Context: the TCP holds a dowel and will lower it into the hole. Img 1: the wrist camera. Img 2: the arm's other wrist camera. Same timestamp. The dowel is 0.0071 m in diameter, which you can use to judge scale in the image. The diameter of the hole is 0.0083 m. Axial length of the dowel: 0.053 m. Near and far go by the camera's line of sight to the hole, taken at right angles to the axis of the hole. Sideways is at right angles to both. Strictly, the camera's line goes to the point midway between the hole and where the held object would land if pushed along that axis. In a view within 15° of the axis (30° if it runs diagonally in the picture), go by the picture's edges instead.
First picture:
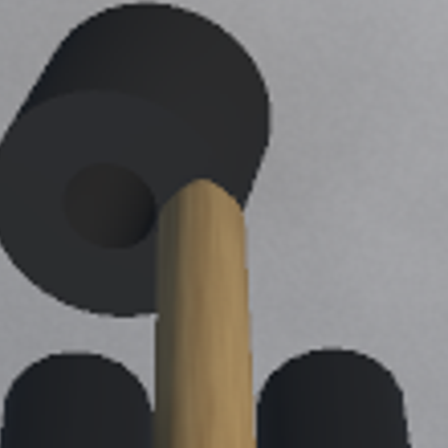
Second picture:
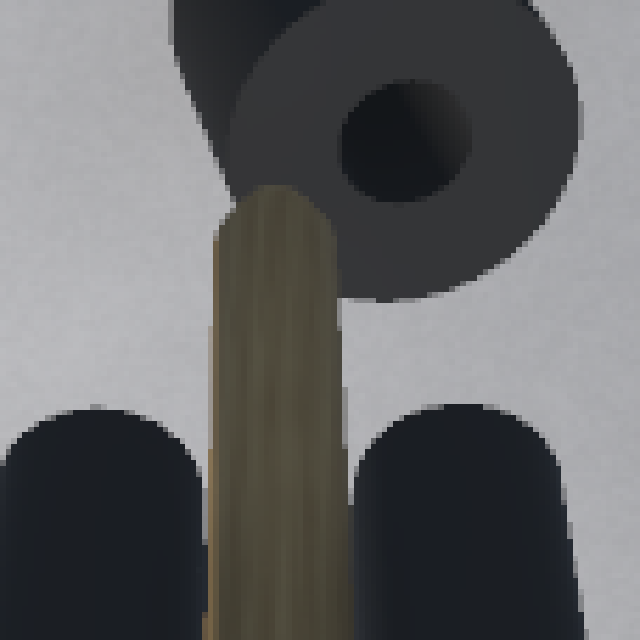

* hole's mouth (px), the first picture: [109, 206]
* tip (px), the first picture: [201, 201]
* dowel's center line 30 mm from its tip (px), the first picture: [203, 395]
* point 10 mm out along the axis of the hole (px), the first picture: [82, 262]
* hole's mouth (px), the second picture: [405, 142]
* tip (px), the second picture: [275, 214]
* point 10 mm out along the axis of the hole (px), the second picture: [446, 219]
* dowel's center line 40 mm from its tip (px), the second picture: [279, 605]
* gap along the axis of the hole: 2.5 mm
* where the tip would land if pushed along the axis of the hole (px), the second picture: [266, 194]
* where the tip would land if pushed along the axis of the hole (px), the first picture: [206, 187]

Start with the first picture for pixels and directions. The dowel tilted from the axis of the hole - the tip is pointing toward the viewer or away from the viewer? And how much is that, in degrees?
away, 4 deg

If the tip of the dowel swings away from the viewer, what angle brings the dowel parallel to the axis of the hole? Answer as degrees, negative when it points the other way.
-4

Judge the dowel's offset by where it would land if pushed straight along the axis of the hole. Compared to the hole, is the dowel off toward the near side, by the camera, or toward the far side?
Toward the near side, 5.6 mm.

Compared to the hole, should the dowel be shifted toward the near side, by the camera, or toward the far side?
Toward the far side, 5.6 mm.

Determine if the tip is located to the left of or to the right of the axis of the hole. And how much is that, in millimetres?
right, 6.9 mm

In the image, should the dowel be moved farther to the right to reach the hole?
No

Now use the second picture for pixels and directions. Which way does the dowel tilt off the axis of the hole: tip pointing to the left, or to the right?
right
